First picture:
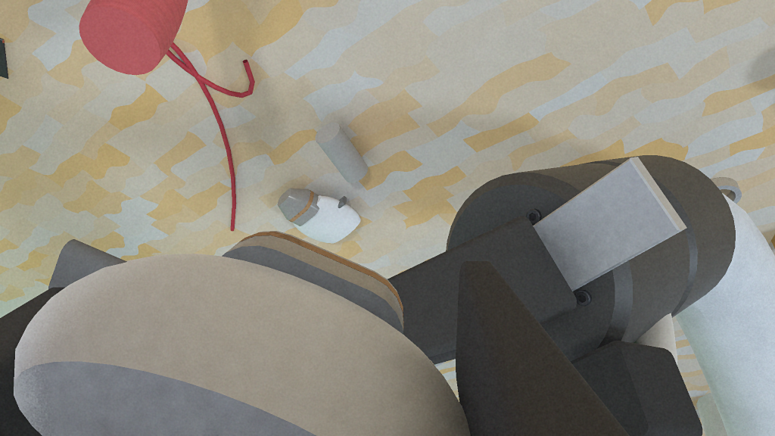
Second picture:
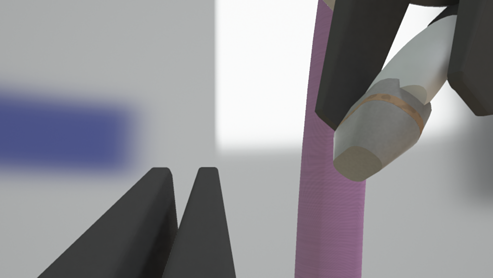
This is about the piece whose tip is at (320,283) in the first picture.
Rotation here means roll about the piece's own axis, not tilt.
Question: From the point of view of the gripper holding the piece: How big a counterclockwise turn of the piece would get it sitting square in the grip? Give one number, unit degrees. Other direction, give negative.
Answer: 24.5

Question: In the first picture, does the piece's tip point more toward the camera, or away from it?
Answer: away

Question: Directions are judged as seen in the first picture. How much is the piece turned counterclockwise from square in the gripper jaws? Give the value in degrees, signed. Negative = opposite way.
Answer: -24.5

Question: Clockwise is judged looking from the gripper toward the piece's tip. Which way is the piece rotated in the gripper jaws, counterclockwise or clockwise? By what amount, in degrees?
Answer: clockwise, 24.5°
